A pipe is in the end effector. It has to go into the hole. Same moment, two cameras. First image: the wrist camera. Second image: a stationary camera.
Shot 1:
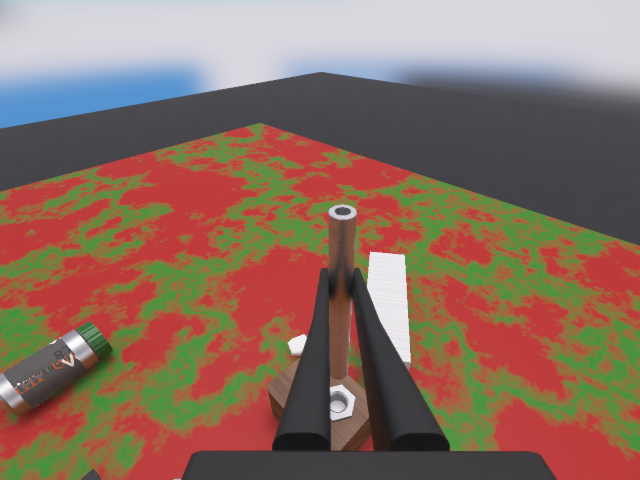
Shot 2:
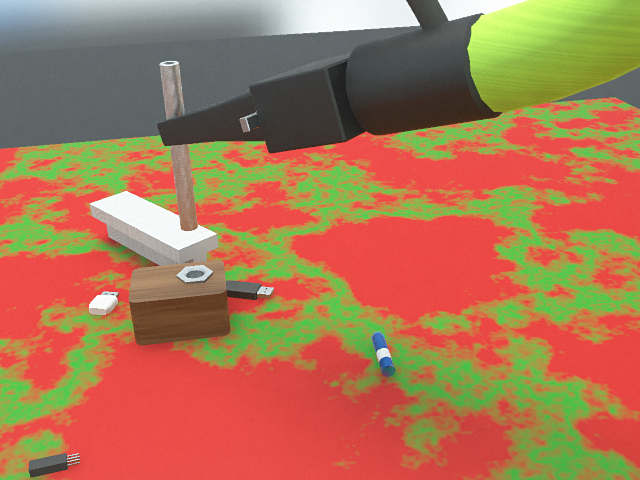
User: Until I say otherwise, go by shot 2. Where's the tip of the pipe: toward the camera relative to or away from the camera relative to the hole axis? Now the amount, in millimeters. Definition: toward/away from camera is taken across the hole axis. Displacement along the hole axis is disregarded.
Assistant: 0.0 mm
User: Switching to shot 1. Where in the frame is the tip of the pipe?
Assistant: [338, 370]
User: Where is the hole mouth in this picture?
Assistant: [337, 401]
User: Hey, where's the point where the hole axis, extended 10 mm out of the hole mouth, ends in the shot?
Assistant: [337, 394]
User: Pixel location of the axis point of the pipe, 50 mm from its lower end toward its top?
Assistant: [339, 322]
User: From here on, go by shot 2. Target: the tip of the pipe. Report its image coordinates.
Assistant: [189, 227]
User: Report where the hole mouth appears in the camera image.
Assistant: [194, 273]
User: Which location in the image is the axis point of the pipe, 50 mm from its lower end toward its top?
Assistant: [181, 167]
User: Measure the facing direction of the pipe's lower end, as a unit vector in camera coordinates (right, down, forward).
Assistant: [0.03, 0.89, 0.45]
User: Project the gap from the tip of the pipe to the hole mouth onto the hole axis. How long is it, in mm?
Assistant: 40.7 mm
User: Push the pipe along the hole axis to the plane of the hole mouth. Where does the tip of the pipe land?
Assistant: [194, 273]
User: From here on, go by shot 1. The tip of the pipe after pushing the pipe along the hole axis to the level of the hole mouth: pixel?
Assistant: [337, 401]
